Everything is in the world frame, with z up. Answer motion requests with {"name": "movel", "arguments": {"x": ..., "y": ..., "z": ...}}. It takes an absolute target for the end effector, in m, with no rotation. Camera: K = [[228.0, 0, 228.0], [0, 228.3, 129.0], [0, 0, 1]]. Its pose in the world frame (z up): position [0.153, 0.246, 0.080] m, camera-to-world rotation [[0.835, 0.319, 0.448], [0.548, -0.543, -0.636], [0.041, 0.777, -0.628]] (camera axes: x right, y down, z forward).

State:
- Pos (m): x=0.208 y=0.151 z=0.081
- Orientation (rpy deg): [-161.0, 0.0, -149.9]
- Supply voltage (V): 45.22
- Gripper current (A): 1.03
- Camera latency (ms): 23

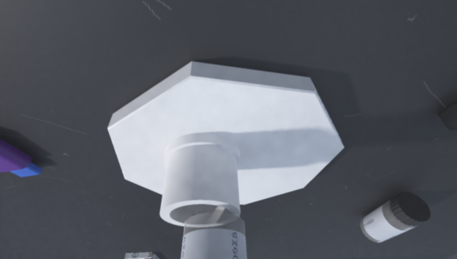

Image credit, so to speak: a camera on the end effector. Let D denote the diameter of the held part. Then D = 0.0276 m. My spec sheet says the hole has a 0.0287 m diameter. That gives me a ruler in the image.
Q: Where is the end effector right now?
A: x=0.208 y=0.151 z=0.081

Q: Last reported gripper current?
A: 1.03 A
